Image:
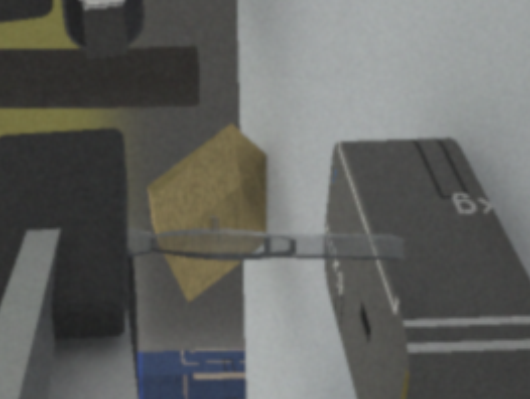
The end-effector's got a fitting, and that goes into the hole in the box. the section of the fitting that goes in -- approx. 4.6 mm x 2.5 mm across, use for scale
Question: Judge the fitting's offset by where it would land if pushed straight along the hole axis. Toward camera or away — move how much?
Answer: 24.2 mm away from the camera.

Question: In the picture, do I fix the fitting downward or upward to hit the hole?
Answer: Fix it downward in the picture.

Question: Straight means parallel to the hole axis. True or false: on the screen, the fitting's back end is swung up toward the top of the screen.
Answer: True

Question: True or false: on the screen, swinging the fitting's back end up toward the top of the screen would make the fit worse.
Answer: True

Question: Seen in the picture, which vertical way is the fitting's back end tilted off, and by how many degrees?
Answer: Up, 3°
